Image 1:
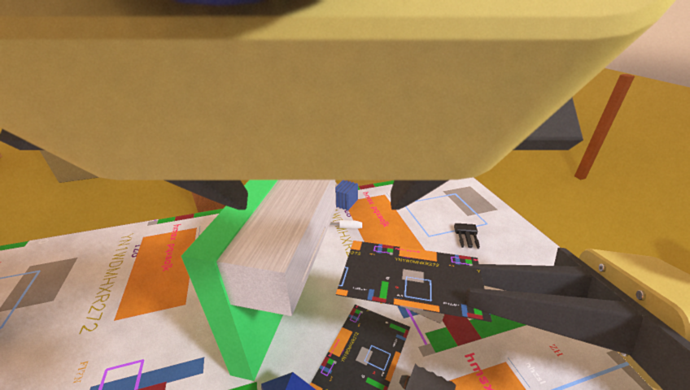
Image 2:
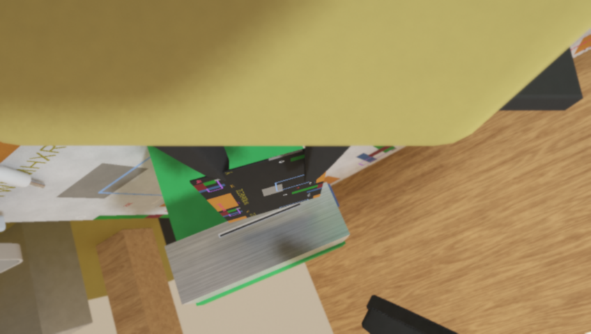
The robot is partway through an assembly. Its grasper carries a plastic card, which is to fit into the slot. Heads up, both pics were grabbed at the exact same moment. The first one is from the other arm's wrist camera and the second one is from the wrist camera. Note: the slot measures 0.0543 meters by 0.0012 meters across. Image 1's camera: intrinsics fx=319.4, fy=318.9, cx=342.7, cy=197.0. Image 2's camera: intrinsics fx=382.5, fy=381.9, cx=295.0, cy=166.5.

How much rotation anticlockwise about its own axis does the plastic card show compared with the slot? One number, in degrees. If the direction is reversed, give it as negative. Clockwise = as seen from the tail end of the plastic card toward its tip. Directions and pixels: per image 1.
-6
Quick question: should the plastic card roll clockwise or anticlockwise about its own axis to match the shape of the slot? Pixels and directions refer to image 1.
Anticlockwise
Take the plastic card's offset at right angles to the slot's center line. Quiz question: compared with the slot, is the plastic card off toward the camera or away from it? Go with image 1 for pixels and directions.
Toward it
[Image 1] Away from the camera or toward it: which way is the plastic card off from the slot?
toward
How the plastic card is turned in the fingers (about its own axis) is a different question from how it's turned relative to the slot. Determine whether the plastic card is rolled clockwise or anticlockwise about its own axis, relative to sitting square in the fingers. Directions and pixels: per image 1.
Anticlockwise
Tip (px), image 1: (345, 264)
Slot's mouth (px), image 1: (315, 251)
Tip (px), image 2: (274, 209)
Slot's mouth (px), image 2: (260, 219)
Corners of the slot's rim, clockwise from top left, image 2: (221, 234), (298, 203), (298, 205), (221, 236)
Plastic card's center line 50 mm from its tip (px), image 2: (269, 186)
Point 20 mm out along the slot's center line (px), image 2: (257, 213)
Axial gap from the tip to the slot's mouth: 24.0 mm
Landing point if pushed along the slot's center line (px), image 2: (276, 216)
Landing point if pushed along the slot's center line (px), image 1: (310, 259)
